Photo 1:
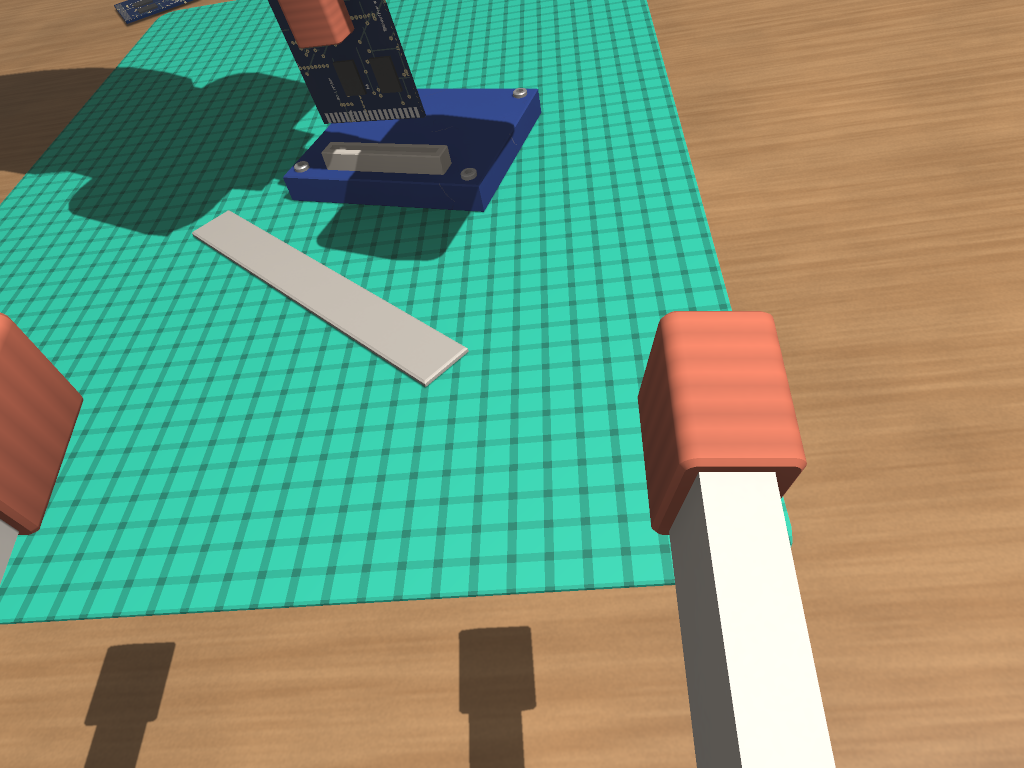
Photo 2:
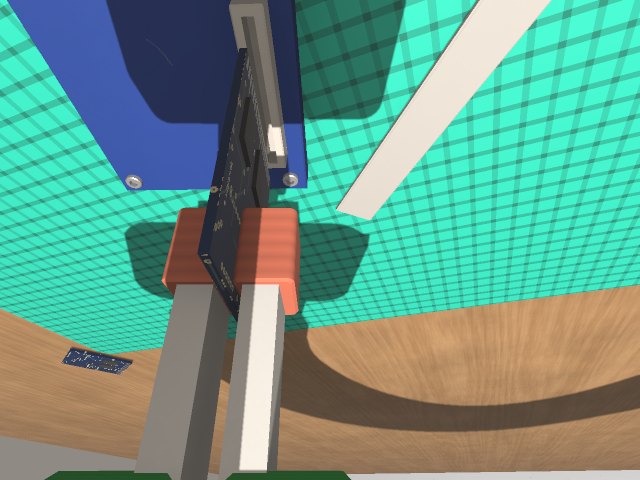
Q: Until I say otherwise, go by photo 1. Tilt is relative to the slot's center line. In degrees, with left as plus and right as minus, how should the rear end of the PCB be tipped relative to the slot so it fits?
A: -5°
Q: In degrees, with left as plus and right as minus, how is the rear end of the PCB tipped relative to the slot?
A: +5°
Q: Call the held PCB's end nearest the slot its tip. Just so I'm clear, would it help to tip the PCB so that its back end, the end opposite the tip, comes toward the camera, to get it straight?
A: Yes
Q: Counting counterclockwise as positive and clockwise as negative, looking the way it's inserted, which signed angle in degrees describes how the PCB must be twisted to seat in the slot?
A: 2°
